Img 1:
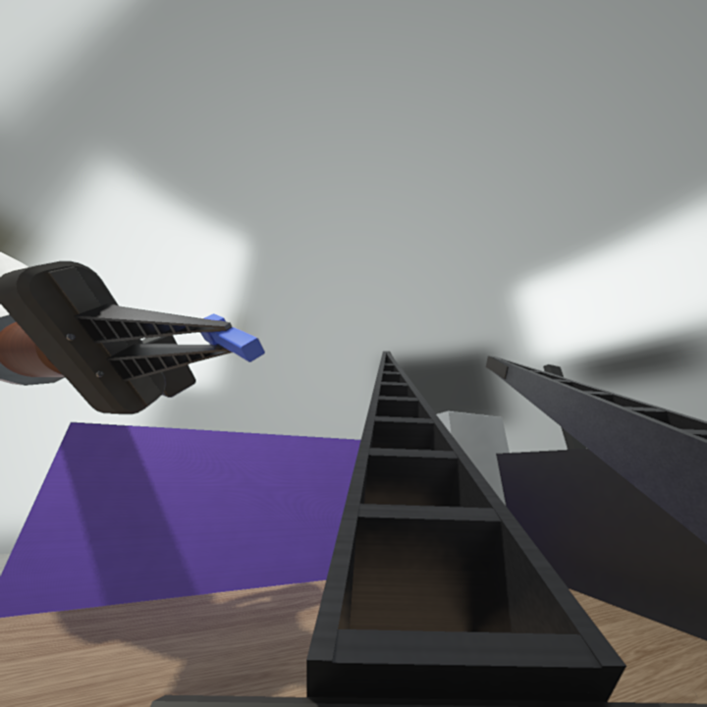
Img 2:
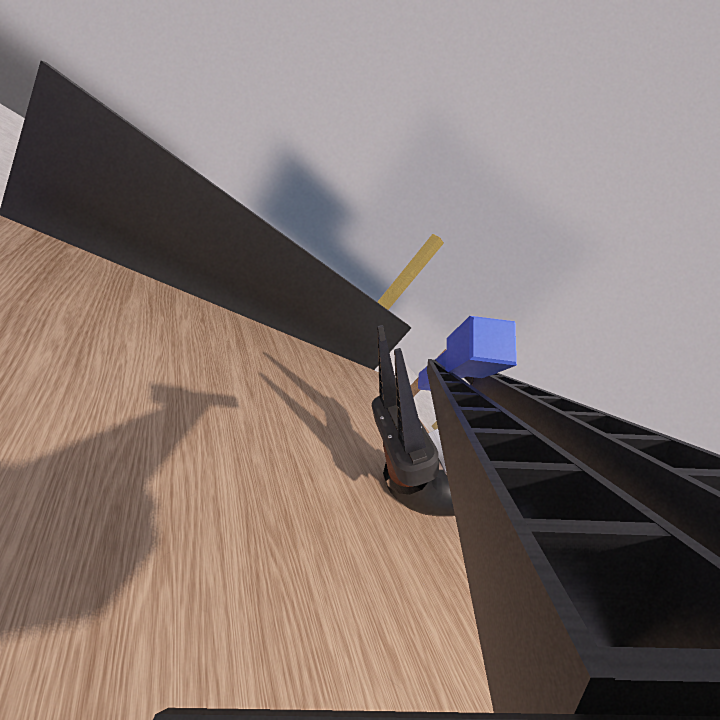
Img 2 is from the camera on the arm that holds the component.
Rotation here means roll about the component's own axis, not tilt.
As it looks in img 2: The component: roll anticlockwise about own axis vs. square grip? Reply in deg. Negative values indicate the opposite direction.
-4
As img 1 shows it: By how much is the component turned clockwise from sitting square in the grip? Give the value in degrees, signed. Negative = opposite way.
-4
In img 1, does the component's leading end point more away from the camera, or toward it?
toward
